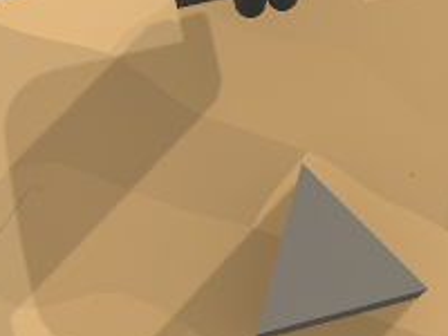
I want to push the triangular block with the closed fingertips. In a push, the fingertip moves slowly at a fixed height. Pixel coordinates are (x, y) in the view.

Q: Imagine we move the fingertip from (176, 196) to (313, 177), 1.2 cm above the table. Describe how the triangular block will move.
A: It slides, and turns clockwise by about 35° (seen from above).
